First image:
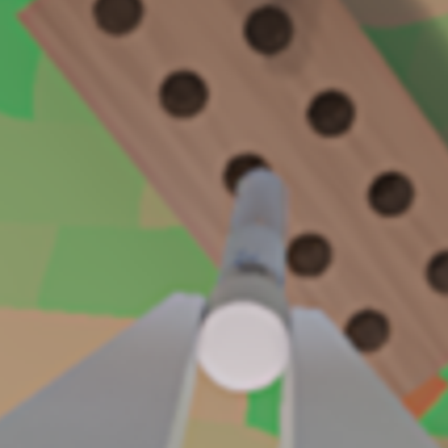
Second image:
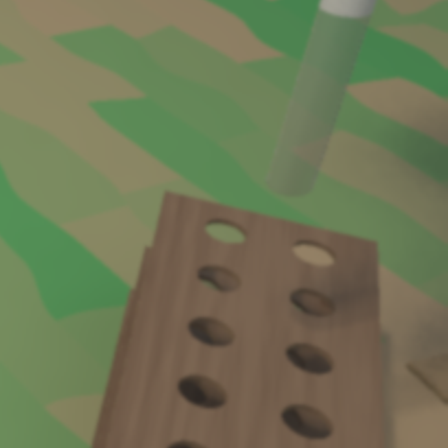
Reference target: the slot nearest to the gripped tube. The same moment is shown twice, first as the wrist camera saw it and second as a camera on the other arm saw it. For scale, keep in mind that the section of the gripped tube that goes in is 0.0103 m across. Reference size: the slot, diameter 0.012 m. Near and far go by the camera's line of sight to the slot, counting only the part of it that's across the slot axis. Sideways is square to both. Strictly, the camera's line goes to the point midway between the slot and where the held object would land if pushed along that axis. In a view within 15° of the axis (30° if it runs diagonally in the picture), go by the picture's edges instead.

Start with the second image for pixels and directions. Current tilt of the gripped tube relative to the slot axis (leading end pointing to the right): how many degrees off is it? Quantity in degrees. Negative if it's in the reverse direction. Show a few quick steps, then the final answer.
Leading end at (288, 187)
30 mm back along its center line: (326, 69)
If it were straight, that would be at (338, 75)
The difference has a component of 13.5 px to the left
At about 4.88 px/mm, that's 13.5 / 4.88 = 2.8 mm
Its tail end leans asin(2.8 / 30) = 5° that way, so its leading end points to the right
=> +5

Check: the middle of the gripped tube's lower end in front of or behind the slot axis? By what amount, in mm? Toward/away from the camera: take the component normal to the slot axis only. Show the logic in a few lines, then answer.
The second image: leading end at (288, 187), slot at (211, 331)
The first image: leading end at (262, 194), slot at (247, 176)
Let g be the gap along the axis, d the offset away from the second image's camera, and s the offset to the right in the second image
s ≈ 3.0 mm
In the second image it looks 38.7 mm out along the axis: 0.8 g + 0.6 d = 38.7
In the first image it looks 4.3 mm out along the axis: 0.23 g - 0.95 d - 0.2 s = 4.3
Solving: g = 44.2 mm, d = 5.5 mm
=> 5.5 mm behind
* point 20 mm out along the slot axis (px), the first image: (253, 196)
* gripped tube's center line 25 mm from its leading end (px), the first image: (258, 225)
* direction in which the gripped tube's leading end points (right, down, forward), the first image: [0.03, -0.29, 0.96]
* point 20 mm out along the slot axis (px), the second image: (236, 273)
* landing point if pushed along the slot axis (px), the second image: (227, 324)
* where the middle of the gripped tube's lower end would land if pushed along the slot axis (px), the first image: (247, 150)
